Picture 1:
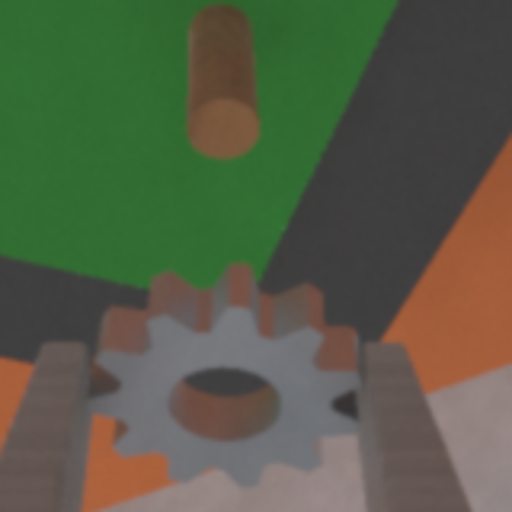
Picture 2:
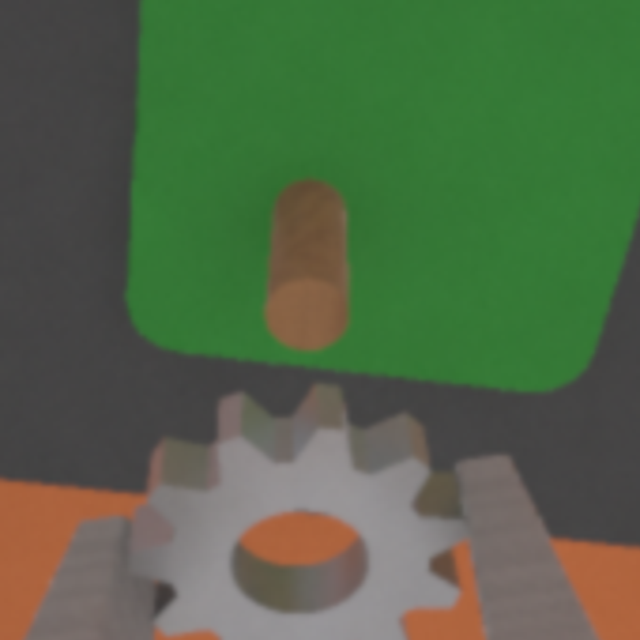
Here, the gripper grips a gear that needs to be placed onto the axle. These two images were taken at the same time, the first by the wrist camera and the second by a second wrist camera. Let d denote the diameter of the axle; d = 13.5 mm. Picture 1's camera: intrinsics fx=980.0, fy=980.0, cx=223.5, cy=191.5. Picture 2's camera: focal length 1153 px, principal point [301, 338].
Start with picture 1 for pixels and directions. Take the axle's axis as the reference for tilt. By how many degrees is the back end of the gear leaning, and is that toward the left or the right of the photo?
3°, toward the left.

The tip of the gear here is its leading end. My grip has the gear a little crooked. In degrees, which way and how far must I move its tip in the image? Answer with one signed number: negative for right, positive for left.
3°

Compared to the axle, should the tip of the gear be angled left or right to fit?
Left.

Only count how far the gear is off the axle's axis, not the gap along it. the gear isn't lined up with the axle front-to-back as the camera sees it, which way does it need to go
forward, toward the camera

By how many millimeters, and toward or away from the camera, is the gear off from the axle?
4.5 mm away from the camera.
